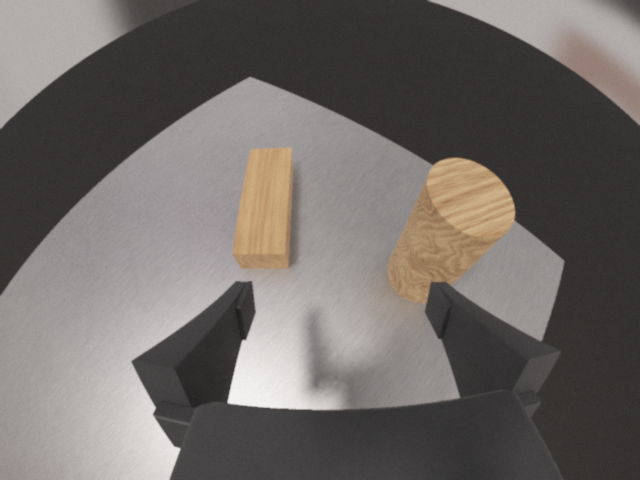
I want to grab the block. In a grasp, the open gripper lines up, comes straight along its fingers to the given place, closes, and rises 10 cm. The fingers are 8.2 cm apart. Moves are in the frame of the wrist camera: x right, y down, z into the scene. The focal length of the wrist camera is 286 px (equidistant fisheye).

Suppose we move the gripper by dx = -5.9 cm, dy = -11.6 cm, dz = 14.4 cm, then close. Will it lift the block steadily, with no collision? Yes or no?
Yes

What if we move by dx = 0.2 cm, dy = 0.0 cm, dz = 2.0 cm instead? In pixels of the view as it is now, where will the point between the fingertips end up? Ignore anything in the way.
(344, 290)

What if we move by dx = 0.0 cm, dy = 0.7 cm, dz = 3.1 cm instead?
(338, 300)
